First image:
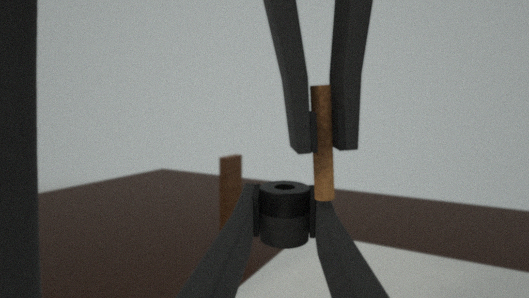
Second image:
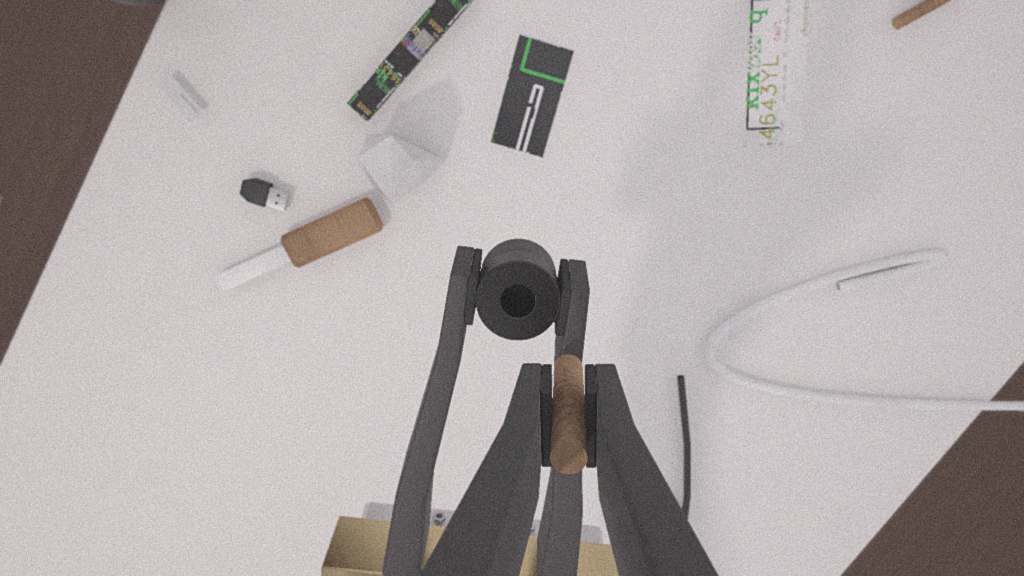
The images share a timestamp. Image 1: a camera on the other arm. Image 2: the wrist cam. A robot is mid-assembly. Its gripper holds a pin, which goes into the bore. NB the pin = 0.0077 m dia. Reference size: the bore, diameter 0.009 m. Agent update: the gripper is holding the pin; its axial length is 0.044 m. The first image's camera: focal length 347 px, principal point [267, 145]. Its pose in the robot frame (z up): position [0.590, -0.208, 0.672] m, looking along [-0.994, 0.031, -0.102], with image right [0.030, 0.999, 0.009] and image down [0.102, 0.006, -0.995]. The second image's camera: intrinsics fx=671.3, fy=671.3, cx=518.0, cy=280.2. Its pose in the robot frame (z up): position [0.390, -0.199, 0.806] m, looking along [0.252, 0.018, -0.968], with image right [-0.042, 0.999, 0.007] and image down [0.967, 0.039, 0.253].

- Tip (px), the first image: [324, 198]
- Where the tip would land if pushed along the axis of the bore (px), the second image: [568, 366]
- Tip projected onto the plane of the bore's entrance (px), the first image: [324, 199]
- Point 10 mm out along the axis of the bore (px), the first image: [284, 164]
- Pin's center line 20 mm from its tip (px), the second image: [568, 403]

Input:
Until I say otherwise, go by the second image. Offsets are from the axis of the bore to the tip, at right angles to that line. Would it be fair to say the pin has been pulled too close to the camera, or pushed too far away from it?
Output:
pushed

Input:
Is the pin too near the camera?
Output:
No
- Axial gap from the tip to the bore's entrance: 0.4 mm
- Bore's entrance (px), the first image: [284, 186]
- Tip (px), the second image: [568, 367]
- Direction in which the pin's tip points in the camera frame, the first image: [0.06, 0.98, 0.16]
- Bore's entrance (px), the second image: [518, 301]
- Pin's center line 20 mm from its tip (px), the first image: [322, 147]

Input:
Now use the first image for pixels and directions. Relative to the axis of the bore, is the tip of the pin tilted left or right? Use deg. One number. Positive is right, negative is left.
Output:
4

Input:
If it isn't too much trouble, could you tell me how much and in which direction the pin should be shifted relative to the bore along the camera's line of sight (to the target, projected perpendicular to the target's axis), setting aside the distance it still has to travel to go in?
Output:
15.8 mm away from the camera

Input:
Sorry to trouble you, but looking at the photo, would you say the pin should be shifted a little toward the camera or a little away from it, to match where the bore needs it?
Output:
away
